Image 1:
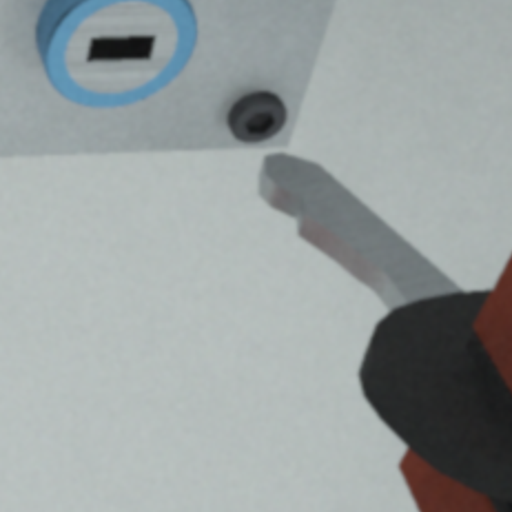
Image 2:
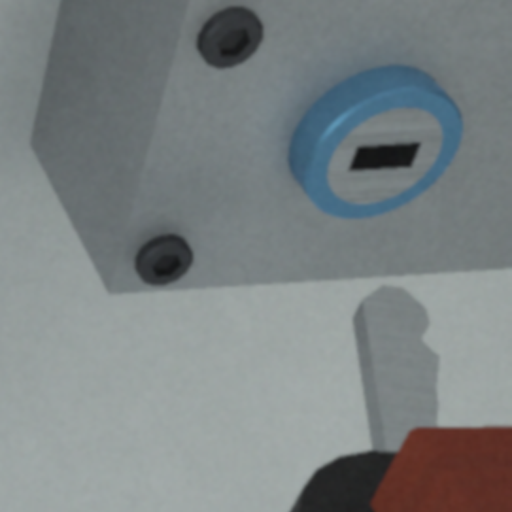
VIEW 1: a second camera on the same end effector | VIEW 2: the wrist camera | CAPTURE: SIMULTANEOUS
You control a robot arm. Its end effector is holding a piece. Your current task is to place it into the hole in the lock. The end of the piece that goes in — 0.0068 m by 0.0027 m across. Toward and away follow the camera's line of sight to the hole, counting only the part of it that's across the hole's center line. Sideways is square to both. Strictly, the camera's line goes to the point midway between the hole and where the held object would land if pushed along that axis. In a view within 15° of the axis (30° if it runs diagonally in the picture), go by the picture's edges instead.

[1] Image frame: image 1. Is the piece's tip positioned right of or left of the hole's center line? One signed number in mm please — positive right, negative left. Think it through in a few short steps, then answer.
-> Tip at (269, 164), hole at (120, 48)
Gap along the axis ≈ 24.9 mm
Pushed straight in, it lands at (207, 34)
Its miss has a component of 85.4 px right
Scale that way ≈ 9.22 px/mm
Offset = 85.4 / 9.22 = 9.3 mm
Answer: 9.3

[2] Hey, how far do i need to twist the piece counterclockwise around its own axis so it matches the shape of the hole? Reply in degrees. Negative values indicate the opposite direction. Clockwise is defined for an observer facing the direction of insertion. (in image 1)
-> 3
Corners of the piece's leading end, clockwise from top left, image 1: (264, 155), (281, 152), (274, 173), (258, 176)
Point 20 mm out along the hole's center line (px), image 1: (162, 151)
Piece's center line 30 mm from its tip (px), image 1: (455, 332)
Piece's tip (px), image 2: (387, 295)
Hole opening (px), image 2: (384, 156)
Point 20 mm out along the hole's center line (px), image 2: (463, 252)
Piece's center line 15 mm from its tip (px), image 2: (404, 389)
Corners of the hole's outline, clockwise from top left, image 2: (357, 146), (421, 141), (411, 167), (347, 171)
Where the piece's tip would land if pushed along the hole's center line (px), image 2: (297, 173)

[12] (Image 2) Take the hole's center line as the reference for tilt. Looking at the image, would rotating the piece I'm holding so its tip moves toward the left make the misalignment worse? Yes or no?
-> No

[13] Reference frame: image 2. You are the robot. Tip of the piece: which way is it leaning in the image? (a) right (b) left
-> a
